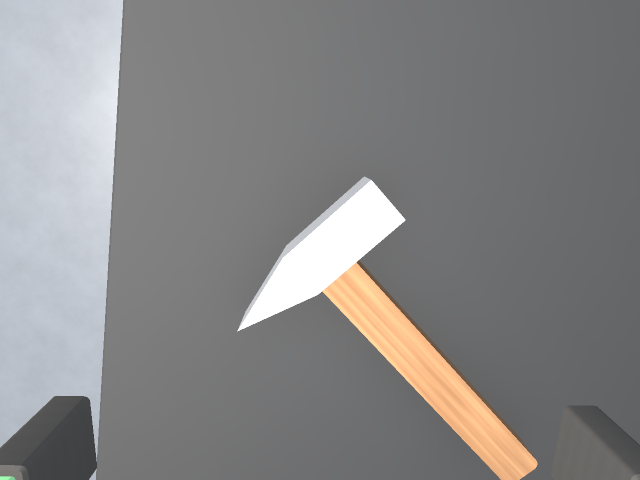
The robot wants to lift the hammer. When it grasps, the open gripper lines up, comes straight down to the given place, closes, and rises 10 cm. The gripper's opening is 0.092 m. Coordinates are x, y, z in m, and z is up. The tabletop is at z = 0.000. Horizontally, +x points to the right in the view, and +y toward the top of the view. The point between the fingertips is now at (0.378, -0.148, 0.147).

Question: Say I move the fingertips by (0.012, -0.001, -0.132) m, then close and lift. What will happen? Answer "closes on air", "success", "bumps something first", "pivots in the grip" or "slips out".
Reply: success
